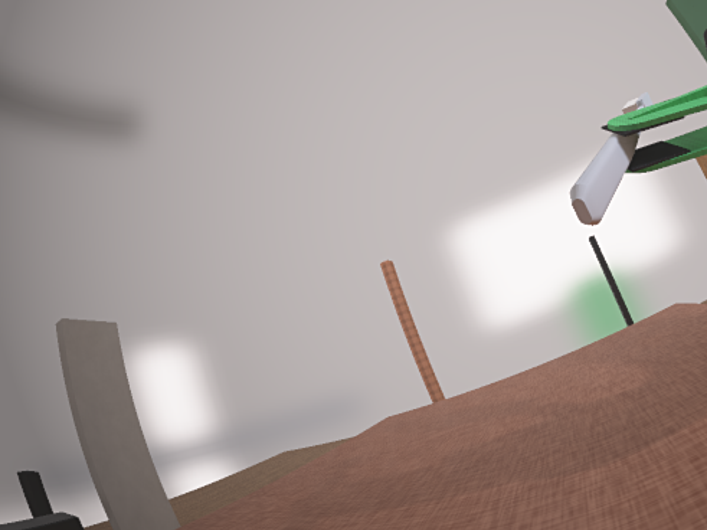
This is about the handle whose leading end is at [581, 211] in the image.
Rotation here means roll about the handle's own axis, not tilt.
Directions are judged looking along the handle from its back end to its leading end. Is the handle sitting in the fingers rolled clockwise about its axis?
Yes
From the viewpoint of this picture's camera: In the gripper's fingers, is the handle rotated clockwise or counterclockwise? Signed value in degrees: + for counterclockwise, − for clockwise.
13
